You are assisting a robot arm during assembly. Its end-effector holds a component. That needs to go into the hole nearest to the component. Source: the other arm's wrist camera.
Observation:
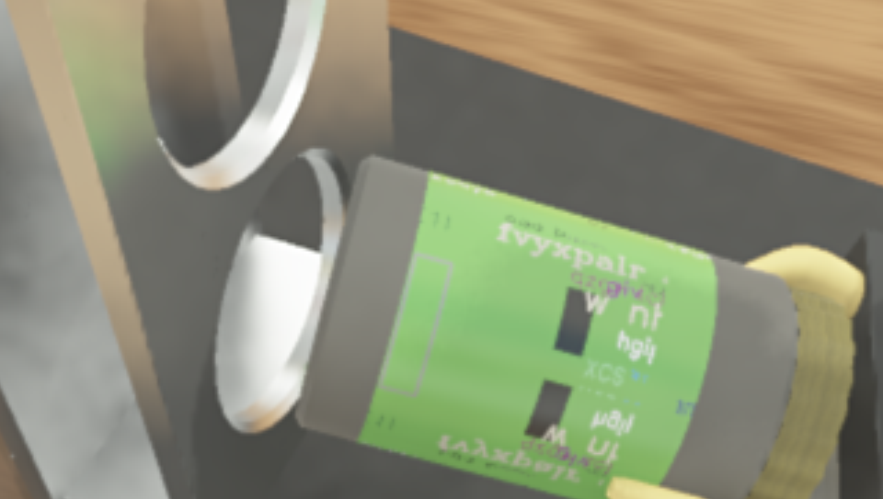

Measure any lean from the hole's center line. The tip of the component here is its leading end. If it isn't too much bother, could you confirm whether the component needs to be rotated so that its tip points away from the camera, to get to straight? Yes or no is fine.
Yes

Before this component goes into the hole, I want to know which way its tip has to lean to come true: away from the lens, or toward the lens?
Away from the lens

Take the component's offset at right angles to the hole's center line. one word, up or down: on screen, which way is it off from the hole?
up

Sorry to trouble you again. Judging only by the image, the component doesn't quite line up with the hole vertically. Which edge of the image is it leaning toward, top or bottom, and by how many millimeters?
Top, 3 mm

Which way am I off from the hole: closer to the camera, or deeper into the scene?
Closer to the camera.
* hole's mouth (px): [290, 294]
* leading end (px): [327, 290]
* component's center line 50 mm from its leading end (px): [551, 353]
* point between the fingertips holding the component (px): [621, 369]
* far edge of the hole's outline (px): [336, 308]
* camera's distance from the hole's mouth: 28.4 cm
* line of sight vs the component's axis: 90°
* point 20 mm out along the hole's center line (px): [370, 319]
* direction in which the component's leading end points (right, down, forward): [-0.96, -0.25, -0.13]
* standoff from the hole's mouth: 15 mm
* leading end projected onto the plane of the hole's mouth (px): [266, 271]
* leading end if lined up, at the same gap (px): [348, 312]
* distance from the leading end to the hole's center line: 17 mm
